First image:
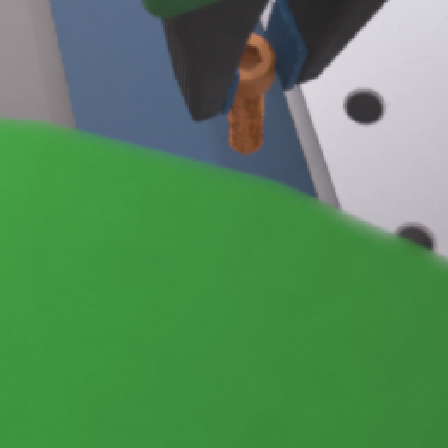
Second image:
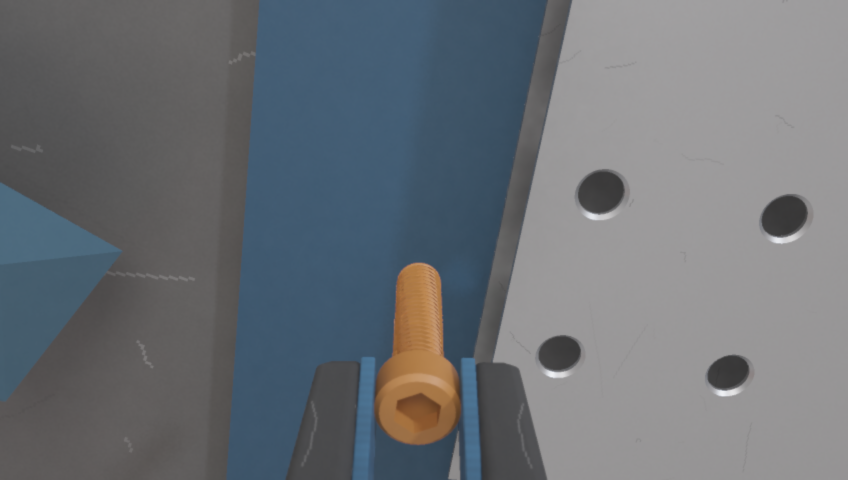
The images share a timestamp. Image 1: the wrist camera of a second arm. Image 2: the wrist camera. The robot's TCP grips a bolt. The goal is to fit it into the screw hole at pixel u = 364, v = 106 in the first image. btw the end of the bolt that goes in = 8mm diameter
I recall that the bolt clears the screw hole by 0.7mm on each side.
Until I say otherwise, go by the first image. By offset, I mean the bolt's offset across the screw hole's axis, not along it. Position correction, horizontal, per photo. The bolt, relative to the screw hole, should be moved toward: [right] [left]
Right
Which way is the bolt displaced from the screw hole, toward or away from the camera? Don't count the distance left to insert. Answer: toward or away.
toward
